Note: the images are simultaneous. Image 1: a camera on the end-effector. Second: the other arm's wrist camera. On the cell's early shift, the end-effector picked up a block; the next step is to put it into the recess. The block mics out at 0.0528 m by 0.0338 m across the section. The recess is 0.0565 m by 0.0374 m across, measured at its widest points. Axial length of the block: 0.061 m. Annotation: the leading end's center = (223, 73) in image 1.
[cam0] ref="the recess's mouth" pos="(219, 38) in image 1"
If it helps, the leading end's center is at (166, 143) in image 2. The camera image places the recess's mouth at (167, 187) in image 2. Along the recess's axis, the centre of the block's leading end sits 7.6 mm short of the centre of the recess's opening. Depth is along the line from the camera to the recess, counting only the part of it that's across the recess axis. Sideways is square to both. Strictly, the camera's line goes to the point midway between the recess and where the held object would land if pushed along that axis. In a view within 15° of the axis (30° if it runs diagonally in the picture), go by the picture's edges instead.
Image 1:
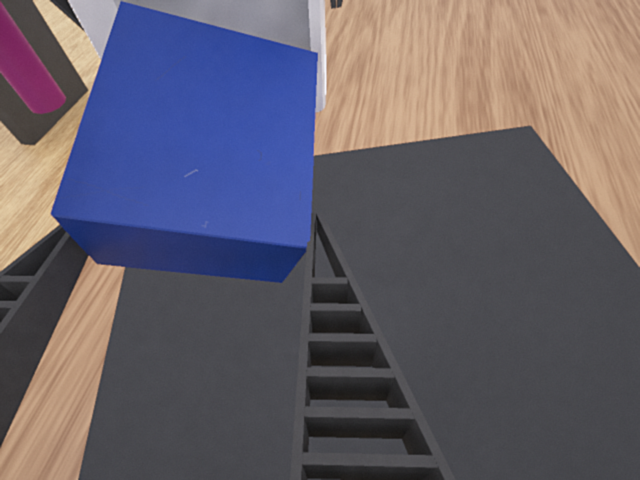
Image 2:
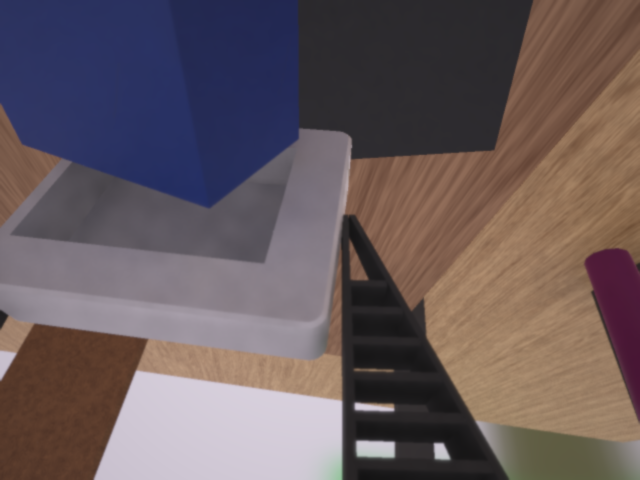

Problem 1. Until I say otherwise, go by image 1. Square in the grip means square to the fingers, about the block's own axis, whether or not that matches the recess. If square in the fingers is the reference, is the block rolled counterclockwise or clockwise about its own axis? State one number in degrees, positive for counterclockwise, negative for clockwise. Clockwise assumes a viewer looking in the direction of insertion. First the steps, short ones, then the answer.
Across its leading end, its midline runs from (132, 52) to (304, 92)
Square in the fingers, that would run from (141, 73) to (306, 73)
So it's rolled about 18° clockwise
So: -18
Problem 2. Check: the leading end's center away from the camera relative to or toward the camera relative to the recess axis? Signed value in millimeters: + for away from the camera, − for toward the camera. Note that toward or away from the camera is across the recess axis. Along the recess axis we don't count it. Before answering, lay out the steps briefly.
Image 1: leading end at (223, 73), recess at (219, 38)
Image 2: leading end at (166, 143), recess at (167, 187)
Let g be the gap along the axis, d the offset away from image 1's camera, and s the offset to the right in image 1
s ≈ 4.0 mm
In image 1 it looks 8.8 mm out along the axis: 0.52 g + 0.85 d - 0.02 s = 8.8
In image 2 it looks 9.6 mm out along the axis: 0.77 g + 0.25 d + 0.58 s = 9.6
Solving: g = 7.6 mm, d = 5.8 mm
So: 5.8
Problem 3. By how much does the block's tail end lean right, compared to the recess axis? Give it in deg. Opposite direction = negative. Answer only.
5
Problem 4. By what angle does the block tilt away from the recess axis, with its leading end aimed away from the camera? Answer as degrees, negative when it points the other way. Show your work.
If it were straight, the block would be seen about 35° from end-on
It's seen about 46° from end-on
Its tail end leans 46 - 35 = 11° away from the camera, so its leading end points toward the camera
So: -11
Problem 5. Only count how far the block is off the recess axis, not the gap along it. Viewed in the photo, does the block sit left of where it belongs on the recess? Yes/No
No
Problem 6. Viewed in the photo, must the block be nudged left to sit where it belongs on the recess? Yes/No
Yes
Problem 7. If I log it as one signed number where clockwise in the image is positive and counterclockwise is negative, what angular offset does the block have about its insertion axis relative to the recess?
18°
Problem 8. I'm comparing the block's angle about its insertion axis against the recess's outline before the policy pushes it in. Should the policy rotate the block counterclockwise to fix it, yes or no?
Yes.
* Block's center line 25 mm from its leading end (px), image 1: (212, 139)
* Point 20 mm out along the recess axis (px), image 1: (207, 76)
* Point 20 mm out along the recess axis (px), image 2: (134, 113)
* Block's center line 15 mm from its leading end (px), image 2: (149, 76)
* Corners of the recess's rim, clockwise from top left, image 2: (97, 132), (297, 148), (264, 263), (9, 235)
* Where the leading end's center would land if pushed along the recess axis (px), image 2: (176, 168)
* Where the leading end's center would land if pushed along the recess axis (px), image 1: (227, 60)
